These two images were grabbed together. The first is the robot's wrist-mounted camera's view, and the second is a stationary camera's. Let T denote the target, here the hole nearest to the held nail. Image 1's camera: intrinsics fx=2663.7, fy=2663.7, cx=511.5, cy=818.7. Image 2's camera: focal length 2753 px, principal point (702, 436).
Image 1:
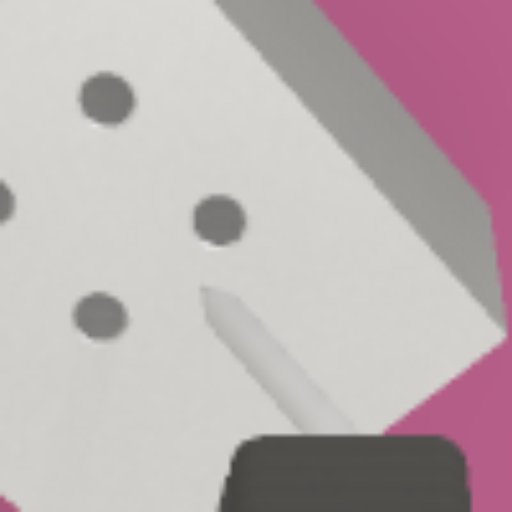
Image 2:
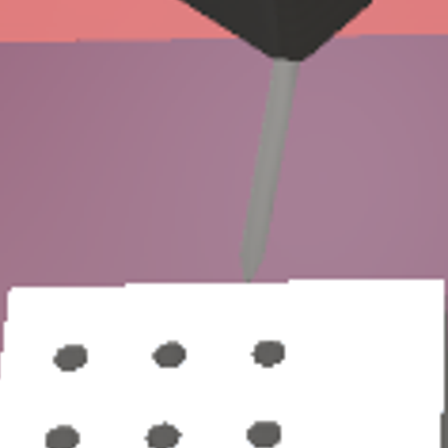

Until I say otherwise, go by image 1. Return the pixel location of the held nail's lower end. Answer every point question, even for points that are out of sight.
(203, 287)
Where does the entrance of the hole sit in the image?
(219, 222)
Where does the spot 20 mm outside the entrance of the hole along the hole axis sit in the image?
(210, 367)
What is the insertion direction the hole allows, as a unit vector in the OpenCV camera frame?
[-0.07, -0.58, 0.81]
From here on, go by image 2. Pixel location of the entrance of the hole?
(269, 352)
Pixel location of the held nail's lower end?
(246, 284)
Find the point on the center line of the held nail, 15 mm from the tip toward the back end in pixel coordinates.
(269, 156)
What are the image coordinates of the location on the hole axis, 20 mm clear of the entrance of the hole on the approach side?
(244, 225)
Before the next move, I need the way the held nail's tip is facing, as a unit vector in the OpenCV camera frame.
[-0.24, 0.76, 0.60]
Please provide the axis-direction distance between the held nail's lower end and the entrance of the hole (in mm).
11
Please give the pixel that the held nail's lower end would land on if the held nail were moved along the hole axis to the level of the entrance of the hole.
(260, 353)
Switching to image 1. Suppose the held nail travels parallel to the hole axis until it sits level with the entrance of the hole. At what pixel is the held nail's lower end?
(208, 212)
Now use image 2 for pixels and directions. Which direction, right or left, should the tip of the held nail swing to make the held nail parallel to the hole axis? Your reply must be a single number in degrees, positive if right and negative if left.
17.1
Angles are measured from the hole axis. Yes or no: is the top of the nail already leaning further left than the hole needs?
no
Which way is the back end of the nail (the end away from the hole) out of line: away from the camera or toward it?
Away from the camera
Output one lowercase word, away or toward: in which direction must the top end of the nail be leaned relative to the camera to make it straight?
toward
